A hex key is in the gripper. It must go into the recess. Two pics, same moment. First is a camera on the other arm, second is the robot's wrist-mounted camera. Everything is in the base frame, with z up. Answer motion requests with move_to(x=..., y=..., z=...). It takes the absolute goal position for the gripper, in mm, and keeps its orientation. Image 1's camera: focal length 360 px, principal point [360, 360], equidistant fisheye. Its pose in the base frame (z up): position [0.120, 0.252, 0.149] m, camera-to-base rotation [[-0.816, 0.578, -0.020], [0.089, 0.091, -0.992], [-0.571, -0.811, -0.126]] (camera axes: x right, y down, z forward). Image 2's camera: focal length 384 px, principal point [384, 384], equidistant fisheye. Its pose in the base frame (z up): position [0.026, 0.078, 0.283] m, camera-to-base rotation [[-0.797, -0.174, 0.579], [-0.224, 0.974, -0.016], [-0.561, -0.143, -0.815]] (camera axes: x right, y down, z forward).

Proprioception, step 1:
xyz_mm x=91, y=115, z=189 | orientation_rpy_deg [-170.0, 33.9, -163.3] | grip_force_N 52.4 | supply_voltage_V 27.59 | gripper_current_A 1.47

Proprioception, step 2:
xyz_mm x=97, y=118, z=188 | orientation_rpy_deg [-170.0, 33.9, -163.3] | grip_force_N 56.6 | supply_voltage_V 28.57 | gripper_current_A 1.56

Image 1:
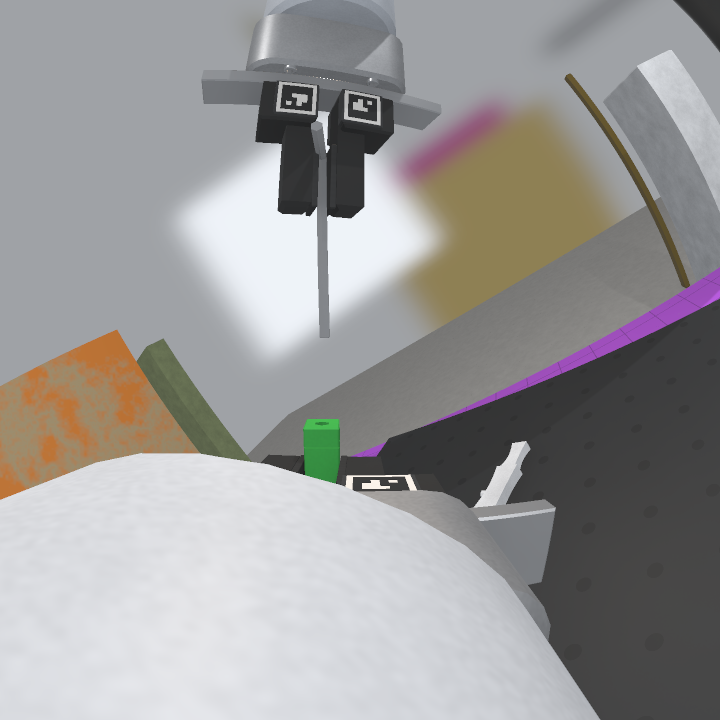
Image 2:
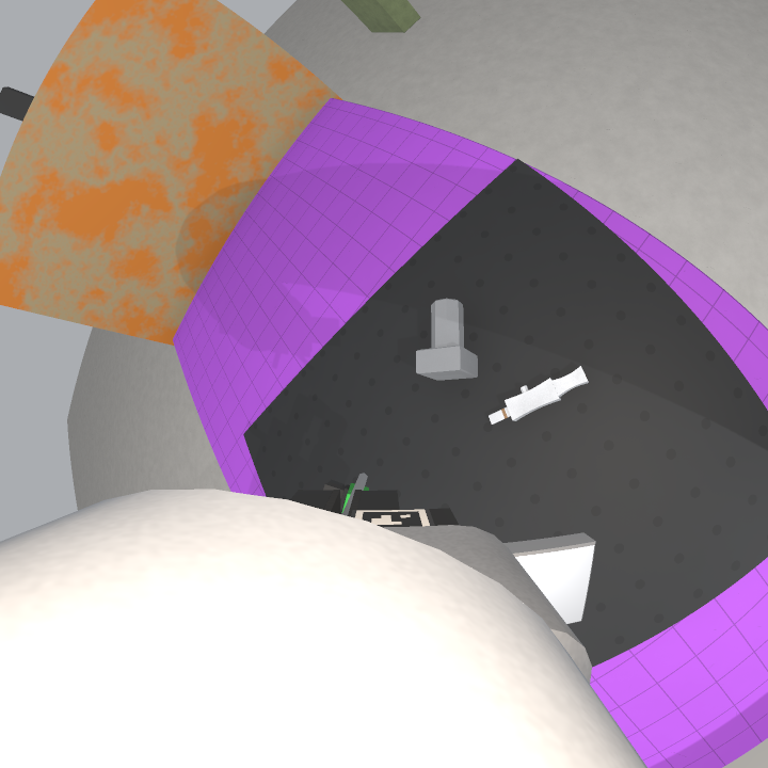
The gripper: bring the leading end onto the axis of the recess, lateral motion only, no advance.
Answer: move_to(x=98, y=141, z=189)
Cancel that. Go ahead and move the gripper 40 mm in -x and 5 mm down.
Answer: move_to(x=57, y=118, z=183)
